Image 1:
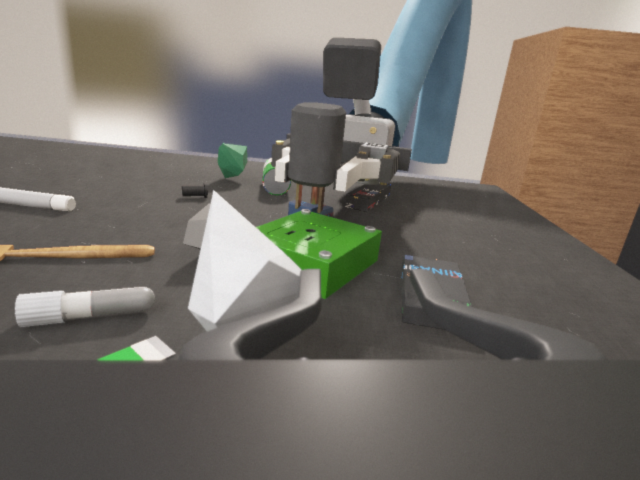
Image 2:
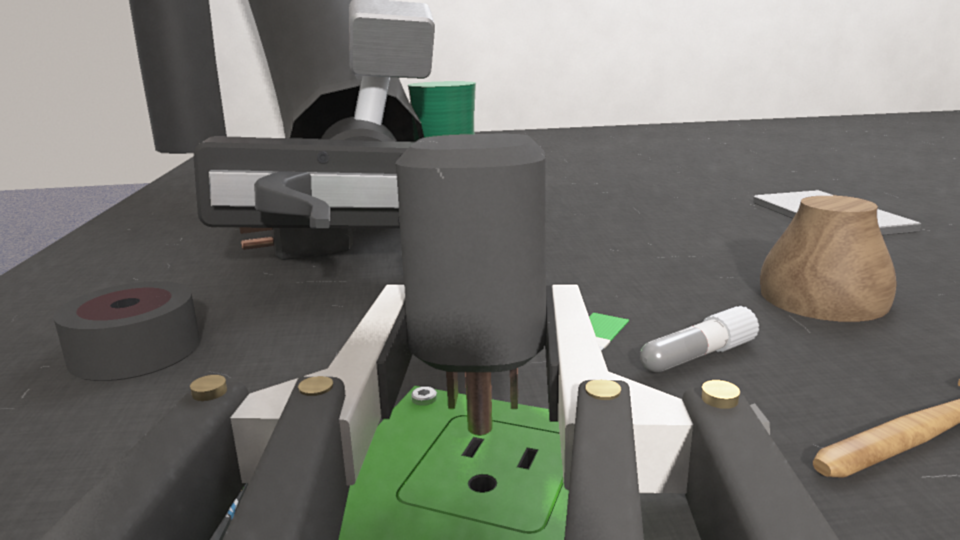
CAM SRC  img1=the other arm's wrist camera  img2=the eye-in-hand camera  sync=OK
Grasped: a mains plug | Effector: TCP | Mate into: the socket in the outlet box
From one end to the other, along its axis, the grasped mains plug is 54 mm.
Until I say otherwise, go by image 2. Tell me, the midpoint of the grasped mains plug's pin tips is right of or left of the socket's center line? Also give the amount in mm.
left, 1.8 mm
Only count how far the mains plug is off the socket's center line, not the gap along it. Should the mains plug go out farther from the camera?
Yes
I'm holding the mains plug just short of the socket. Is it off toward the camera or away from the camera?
It's off toward the camera.
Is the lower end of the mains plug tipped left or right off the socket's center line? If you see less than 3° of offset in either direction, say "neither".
neither
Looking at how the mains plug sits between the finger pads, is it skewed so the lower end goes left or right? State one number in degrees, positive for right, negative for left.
1
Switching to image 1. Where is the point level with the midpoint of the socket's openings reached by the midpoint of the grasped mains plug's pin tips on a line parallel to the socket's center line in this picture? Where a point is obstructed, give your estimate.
(309, 231)
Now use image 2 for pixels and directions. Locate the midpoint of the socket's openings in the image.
(492, 466)
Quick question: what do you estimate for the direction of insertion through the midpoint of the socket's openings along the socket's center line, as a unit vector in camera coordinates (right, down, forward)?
[0.03, 0.94, 0.34]
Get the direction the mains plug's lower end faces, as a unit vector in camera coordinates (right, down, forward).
[0.03, 0.96, 0.29]
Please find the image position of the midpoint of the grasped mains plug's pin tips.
(482, 415)
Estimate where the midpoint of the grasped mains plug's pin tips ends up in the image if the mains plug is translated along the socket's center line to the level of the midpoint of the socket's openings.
(483, 477)
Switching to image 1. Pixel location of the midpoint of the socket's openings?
(305, 233)
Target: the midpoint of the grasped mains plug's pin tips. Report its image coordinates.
(311, 206)
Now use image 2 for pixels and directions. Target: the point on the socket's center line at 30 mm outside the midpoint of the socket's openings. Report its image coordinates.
(489, 338)
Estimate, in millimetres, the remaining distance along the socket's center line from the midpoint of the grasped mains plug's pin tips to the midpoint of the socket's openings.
14.9 mm
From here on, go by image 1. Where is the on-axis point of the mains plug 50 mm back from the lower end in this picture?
(319, 113)
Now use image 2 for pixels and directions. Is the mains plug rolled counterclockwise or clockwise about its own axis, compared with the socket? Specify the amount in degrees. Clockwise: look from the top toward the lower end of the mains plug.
counterclockwise, 17°
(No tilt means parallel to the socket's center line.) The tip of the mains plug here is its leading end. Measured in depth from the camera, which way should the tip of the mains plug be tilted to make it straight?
Away from the camera
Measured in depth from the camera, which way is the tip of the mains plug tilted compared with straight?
Toward the camera
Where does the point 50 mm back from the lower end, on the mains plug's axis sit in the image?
(472, 163)
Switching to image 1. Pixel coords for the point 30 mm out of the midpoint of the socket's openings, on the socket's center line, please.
(309, 181)
